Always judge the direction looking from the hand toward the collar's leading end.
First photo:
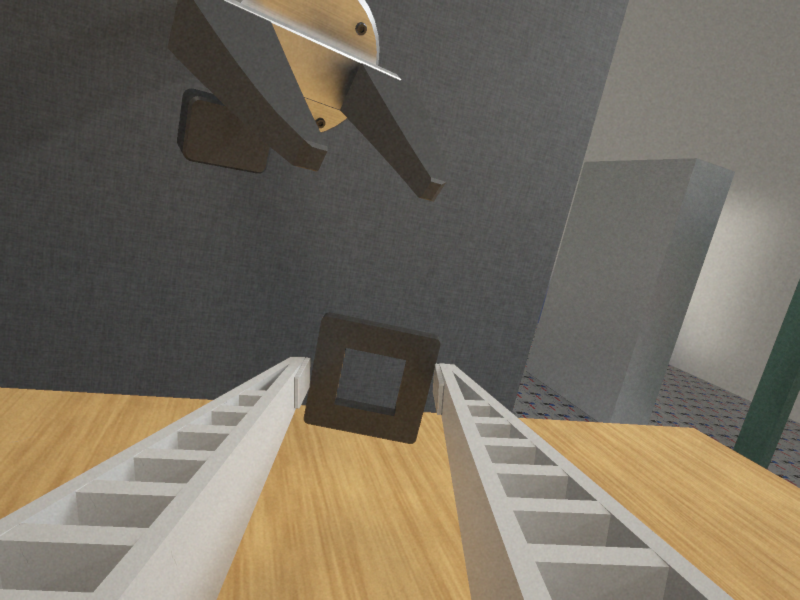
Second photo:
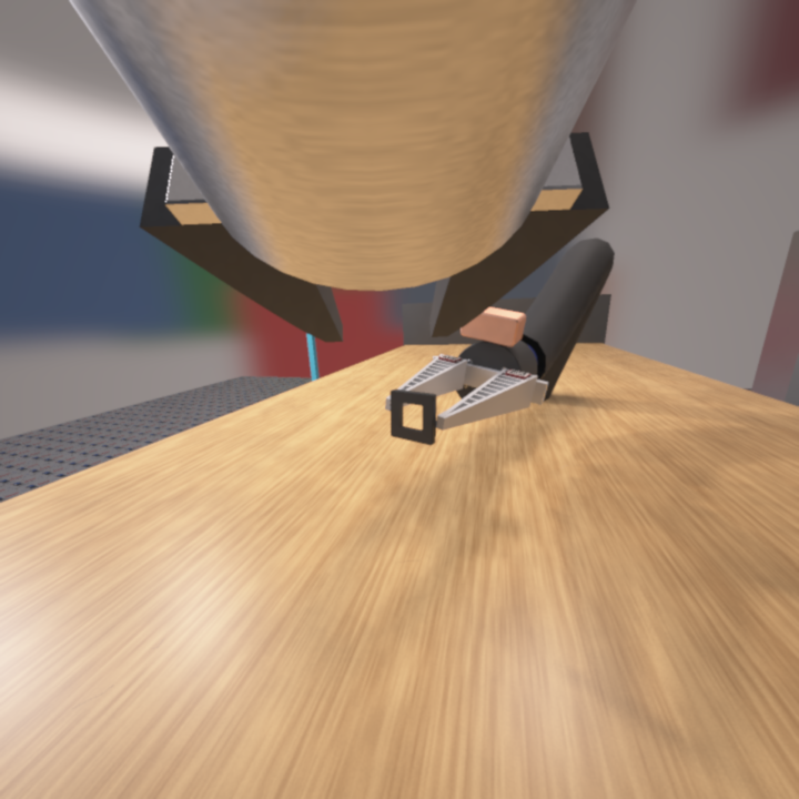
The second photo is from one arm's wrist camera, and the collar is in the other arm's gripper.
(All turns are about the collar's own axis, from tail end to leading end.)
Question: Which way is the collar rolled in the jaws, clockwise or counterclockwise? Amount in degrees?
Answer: clockwise, 9.4°

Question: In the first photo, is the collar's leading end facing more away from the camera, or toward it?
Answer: away
